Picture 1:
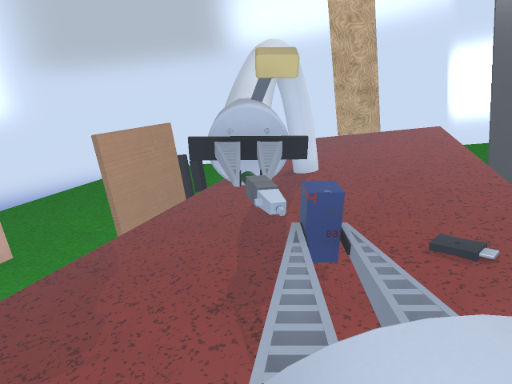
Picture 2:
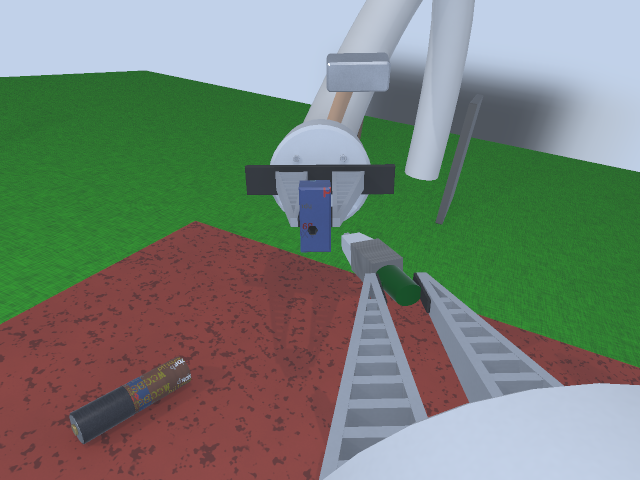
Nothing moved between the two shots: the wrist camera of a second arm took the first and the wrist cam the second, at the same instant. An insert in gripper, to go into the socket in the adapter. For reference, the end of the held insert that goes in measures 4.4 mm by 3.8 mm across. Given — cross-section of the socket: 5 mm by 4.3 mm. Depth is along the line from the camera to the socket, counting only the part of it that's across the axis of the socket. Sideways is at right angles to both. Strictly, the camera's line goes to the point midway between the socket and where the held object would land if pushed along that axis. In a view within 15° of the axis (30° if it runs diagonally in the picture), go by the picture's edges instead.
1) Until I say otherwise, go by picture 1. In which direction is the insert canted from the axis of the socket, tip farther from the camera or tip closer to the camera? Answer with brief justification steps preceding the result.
Tip at (282, 212)
50 mm back along its center line: (252, 181)
If it were straight, that would be at (273, 181)
The difference has a component of 8.4 px closer to the camera
At about 1.45 px/mm, that's 8.4 / 1.45 = 5.8 mm
Its tail end leans asin(5.8 / 50) = 7° that way, so its tip points farther from the camera
Answer: farther
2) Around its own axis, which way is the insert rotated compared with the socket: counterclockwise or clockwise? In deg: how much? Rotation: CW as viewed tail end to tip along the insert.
Can't tell exactly from this view: probably between 5° clockwise and 24° counterclockwise. I'd look again from closer, or from another side.
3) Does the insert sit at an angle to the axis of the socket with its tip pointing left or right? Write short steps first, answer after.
Tip at (282, 212)
50 mm back along its center line: (252, 181)
If it were straight, that would be at (273, 181)
The difference has a component of 19.6 px left
At about 1.53 px/mm, that's 19.6 / 1.53 = 12.8 mm
Its tail end leans asin(12.8 / 50) = 15° that way, so its tip points right
Answer: right
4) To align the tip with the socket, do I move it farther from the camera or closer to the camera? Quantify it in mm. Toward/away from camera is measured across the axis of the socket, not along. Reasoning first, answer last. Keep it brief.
Picture 1: tip at (282, 212), socket at (318, 222)
Picture 2: tip at (346, 236), socket at (312, 230)
Let g be the gap along the axis, d the offset away from picture 1's camera, and s the offset to the right in picture 1
s ≈ -14.6 mm
In picture 1 it looks 12.2 mm out along the axis: 0.49 g - 0.87 d - 0.08 s = 12.2
In picture 2 it looks 2.8 mm out along the axis: 0.35 g + 0.88 d - 0.33 s = 2.8
Solving: g = 10.8 mm, d = -6.6 mm
Answer: farther, 6.6 mm
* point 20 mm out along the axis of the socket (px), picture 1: (309, 206)
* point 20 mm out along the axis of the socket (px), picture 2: (312, 245)
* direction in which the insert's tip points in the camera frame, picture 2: [-0.30, -0.34, 0.89]
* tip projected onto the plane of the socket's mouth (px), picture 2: (344, 228)
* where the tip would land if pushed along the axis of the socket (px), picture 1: (285, 221)
